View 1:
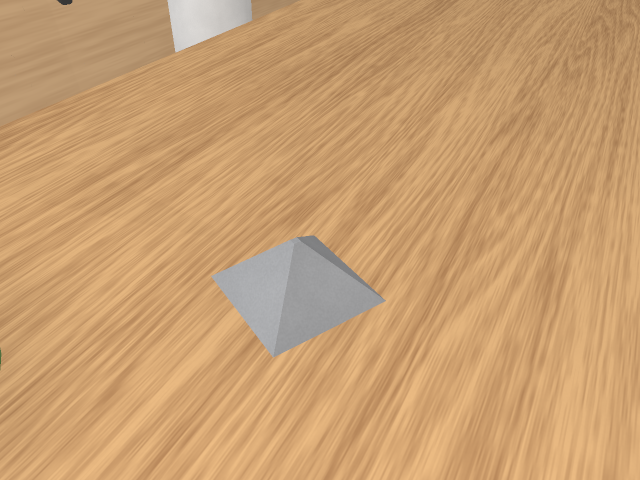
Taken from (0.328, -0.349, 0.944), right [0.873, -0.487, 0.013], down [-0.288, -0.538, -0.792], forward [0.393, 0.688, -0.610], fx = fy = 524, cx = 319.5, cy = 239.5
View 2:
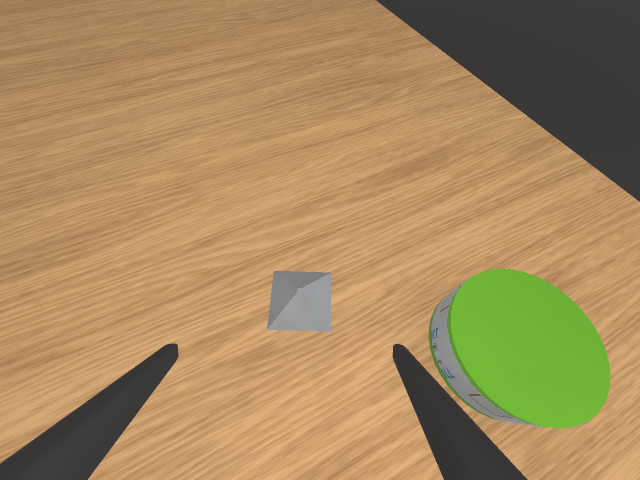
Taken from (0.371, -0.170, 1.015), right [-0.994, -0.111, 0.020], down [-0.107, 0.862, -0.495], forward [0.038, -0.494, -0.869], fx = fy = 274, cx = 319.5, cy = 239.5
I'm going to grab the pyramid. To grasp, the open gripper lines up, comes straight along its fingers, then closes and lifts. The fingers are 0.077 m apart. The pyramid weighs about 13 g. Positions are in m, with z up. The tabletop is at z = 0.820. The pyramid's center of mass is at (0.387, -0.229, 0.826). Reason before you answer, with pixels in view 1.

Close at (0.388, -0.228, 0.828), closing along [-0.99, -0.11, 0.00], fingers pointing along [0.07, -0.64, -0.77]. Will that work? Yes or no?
Open fingertips: (189, 314) and (381, 229)
Their height above the table: 0.008 m
Way in: clear.
The fingers overlap it by 0.009 m from their tips.
They meet a corner or a slope.
That's too steep for friction to hold.
Answer: No
